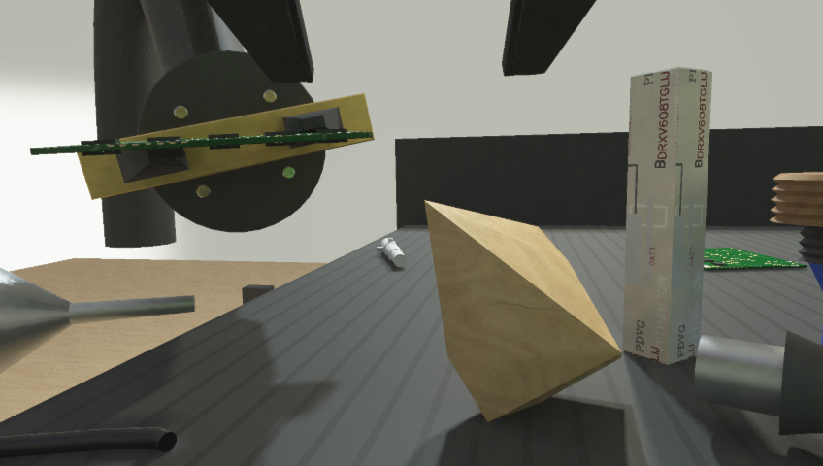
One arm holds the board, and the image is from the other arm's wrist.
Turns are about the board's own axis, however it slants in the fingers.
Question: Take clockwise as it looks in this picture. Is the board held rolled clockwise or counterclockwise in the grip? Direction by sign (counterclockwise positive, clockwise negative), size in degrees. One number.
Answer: -9
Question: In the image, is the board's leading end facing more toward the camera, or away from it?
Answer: toward
